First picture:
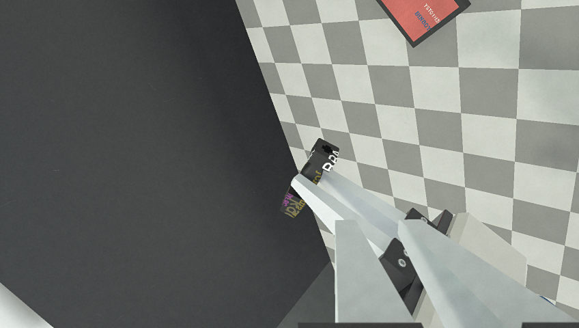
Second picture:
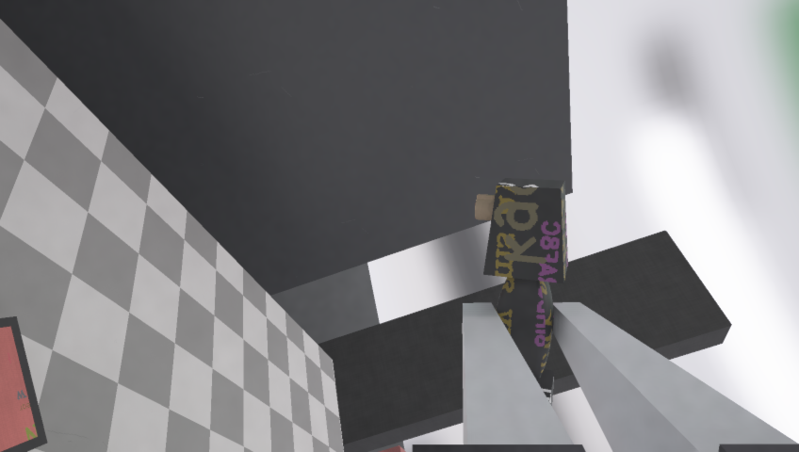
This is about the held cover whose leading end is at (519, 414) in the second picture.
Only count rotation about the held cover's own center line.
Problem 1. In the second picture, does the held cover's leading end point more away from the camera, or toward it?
away
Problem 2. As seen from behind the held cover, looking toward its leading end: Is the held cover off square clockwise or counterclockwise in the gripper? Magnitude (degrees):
20° clockwise
